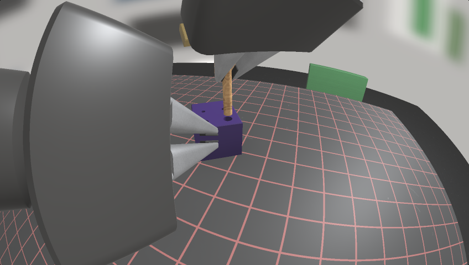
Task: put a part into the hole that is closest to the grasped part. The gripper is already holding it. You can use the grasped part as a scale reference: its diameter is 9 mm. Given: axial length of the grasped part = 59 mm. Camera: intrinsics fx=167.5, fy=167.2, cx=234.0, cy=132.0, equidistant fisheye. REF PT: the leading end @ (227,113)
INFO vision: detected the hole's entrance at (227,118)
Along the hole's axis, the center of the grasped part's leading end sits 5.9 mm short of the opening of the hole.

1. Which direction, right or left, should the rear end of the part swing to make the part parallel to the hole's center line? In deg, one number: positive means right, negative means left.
0
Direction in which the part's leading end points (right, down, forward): [0.01, 0.82, 0.57]
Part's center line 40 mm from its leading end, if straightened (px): (227,77)
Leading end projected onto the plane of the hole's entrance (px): (228,118)
